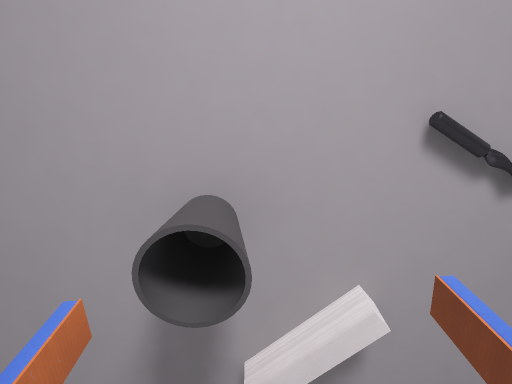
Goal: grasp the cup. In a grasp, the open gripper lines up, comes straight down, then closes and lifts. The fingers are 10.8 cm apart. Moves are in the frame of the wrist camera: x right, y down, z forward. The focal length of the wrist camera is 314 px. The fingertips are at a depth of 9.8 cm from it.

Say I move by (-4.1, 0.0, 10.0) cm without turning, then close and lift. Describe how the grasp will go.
It's held firmly, and lifts cleanly.

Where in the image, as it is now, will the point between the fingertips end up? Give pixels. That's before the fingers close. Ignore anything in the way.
(192, 248)

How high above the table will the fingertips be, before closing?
5.0 cm

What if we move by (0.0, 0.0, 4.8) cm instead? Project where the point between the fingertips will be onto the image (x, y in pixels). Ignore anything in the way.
(259, 269)

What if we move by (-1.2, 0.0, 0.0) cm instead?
(223, 306)

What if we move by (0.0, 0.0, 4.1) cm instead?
(259, 272)

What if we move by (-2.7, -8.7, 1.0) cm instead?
(182, 42)
